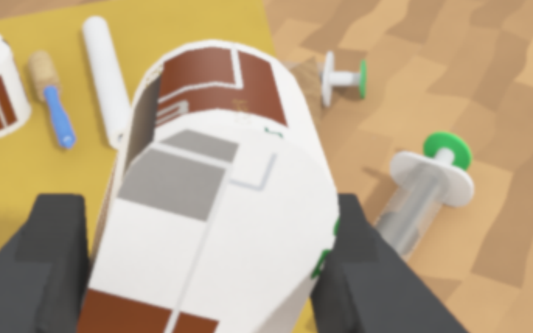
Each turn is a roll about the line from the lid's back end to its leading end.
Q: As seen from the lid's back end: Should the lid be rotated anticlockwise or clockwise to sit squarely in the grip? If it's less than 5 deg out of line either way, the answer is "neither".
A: Anticlockwise
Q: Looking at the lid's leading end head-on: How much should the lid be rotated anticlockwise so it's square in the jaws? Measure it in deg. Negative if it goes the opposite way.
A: -17
